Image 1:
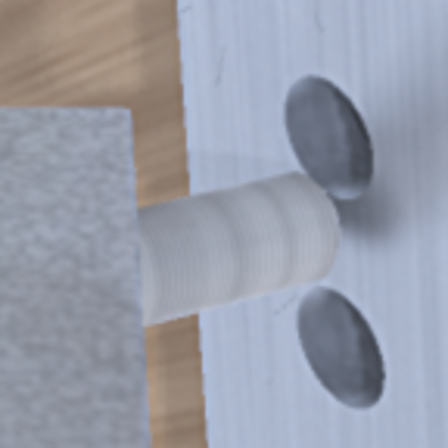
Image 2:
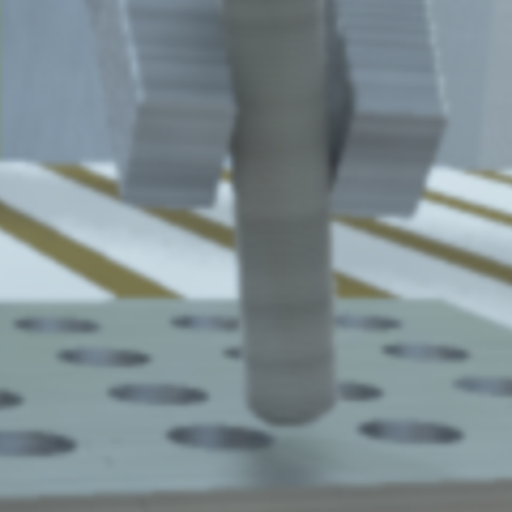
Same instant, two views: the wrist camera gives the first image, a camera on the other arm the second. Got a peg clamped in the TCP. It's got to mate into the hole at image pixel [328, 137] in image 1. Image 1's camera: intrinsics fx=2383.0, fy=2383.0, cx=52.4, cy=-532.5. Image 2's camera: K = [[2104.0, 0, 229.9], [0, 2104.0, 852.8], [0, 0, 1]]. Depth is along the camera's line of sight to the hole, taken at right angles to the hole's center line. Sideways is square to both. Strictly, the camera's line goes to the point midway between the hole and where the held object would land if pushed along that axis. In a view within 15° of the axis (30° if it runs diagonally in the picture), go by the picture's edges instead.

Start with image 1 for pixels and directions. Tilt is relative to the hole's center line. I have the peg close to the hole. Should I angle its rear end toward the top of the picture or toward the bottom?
Bottom
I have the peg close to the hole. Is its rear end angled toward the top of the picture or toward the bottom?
Top
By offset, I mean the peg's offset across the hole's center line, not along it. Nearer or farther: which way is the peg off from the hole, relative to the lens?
Farther
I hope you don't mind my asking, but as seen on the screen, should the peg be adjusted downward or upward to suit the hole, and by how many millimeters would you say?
Upward, 4.8 mm
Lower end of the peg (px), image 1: (317, 222)
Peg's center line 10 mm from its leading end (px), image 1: (202, 251)
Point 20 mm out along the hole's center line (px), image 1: (105, 244)
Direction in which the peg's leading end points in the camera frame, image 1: [0.84, -0.02, 0.55]
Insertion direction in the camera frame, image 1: [0.79, -0.18, 0.59]
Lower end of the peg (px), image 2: (292, 416)
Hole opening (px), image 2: (221, 437)
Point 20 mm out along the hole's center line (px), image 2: (234, 170)
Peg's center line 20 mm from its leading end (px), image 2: (279, 156)
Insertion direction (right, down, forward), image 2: [-0.05, 0.91, 0.40]
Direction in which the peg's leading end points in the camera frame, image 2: [0.06, 0.85, 0.52]
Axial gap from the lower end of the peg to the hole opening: 1.5 mm
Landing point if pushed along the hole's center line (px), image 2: (290, 435)
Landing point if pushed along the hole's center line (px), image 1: (332, 214)
